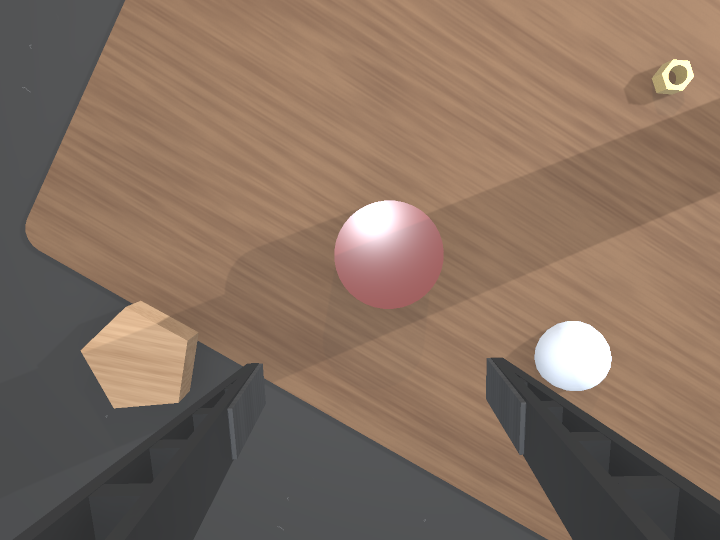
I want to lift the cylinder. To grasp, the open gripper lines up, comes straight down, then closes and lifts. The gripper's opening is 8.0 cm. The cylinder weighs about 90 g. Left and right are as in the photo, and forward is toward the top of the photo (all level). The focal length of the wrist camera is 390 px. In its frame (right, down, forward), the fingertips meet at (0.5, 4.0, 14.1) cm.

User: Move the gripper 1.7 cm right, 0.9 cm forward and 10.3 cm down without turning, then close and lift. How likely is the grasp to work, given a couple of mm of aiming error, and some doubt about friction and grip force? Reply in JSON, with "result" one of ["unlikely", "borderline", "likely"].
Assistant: {"result": "unlikely"}

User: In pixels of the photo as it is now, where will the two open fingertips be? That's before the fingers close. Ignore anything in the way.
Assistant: (334, 294) and (464, 290)

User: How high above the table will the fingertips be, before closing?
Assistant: 1.6 cm

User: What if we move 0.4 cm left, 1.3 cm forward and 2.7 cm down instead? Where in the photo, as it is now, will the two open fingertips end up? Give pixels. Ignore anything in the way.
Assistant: (270, 325) and (458, 320)

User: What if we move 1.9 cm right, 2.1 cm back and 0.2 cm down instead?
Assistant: (317, 434) and (531, 430)

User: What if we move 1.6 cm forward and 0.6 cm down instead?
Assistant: (266, 334) and (483, 329)

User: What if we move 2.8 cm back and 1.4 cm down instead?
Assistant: (276, 431) and (472, 428)

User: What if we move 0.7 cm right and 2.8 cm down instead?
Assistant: (297, 354) and (482, 350)

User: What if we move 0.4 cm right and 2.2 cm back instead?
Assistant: (276, 439) and (492, 435)

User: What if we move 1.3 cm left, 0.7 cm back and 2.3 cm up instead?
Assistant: (203, 439) and (464, 434)
